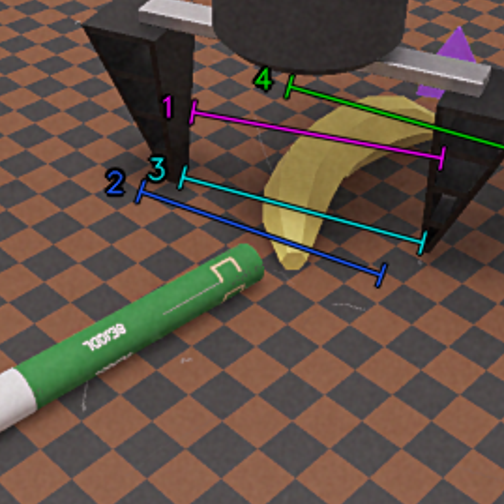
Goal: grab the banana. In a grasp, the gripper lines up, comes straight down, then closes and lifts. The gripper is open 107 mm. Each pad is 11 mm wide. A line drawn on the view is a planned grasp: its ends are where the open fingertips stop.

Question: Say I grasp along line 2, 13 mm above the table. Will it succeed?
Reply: No
